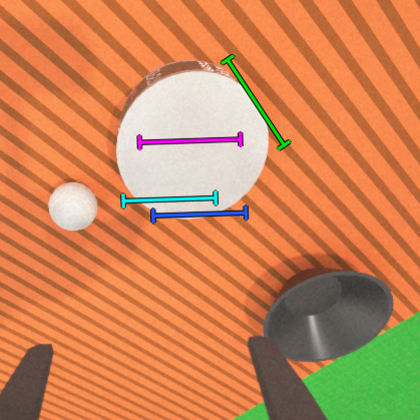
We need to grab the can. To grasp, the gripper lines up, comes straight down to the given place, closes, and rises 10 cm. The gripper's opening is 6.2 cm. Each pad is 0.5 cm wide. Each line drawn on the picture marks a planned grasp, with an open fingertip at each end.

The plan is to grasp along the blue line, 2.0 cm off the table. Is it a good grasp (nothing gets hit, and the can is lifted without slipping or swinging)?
No.
